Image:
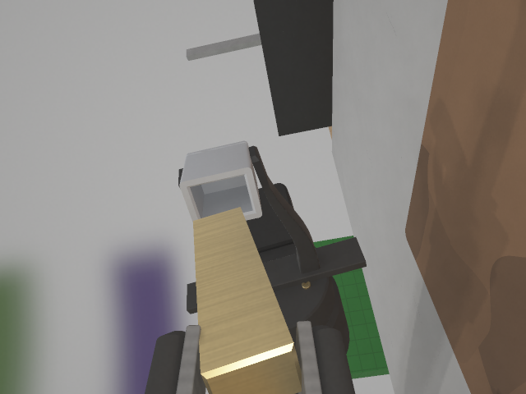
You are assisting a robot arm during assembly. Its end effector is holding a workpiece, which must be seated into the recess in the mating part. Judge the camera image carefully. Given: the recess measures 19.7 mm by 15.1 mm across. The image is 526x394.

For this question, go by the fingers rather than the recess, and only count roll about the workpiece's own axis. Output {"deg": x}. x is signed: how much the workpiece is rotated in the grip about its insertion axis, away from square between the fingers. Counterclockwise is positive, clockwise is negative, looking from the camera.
{"deg": 11.7}

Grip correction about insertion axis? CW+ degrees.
+11.7°

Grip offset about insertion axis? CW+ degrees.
-11.7°

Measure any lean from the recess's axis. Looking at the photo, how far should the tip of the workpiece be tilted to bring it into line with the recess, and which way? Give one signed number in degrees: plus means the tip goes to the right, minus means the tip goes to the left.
5.4°

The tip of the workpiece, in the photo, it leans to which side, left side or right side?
left

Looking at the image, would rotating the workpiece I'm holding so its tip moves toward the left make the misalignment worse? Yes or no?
Yes

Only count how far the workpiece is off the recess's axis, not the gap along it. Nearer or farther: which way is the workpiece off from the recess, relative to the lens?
Nearer

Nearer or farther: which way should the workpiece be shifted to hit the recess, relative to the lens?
Farther

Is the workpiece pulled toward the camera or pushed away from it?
pulled

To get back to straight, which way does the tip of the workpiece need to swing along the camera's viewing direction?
Toward the camera
